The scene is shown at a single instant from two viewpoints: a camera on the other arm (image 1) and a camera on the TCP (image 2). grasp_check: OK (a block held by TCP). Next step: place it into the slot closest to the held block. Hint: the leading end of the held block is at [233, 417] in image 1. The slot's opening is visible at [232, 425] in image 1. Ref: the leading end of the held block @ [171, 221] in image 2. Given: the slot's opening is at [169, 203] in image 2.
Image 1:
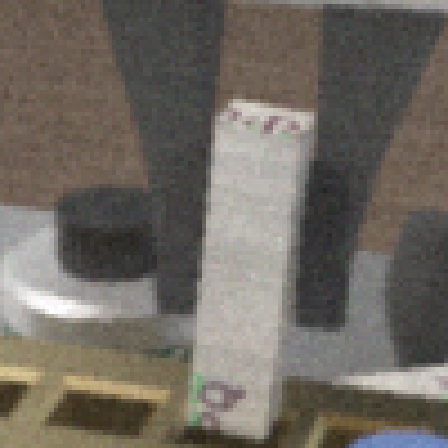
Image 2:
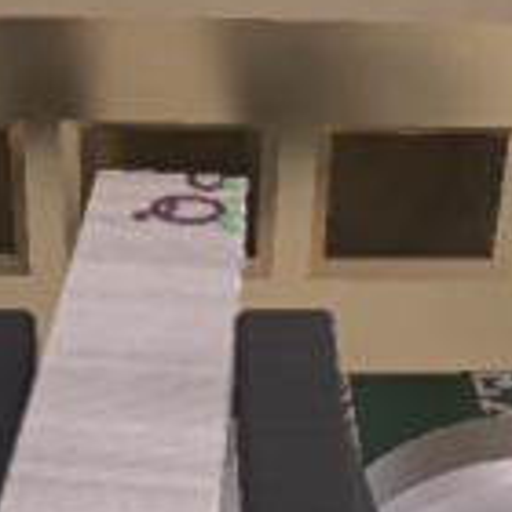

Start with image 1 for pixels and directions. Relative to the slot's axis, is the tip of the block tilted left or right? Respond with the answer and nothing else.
Left

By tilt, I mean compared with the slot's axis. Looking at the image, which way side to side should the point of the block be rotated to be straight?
Right

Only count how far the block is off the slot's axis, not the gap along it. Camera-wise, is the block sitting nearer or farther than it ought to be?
farther

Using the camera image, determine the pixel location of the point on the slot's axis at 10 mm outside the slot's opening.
[233, 376]

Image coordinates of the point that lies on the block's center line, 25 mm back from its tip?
[247, 293]

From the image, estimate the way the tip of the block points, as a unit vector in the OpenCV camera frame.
[-0.12, 0.88, 0.46]

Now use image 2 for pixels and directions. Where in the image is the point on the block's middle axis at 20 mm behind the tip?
[150, 338]

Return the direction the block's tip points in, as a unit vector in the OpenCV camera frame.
[0.12, -0.50, 0.86]

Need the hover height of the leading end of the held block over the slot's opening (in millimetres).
0.8

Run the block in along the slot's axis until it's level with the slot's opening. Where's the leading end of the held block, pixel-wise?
[171, 217]

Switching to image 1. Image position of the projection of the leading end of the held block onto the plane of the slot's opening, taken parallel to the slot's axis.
[233, 420]

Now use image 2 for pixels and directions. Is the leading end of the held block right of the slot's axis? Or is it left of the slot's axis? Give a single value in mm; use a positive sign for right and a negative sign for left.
0.2
